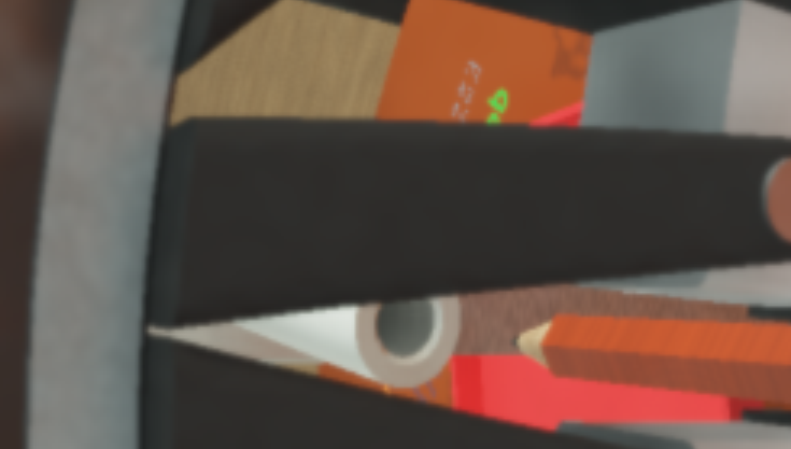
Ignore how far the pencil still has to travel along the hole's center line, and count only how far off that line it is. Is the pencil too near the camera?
No

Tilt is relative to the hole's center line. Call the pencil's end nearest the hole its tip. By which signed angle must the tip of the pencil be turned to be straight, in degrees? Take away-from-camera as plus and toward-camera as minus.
-5°

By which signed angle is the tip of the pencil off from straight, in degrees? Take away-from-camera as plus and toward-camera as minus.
+5°

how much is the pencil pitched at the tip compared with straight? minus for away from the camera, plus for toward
-5°

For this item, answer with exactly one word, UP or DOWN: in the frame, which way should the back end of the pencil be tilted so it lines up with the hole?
DOWN

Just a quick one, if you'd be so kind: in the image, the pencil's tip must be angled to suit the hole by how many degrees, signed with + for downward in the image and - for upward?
-5°
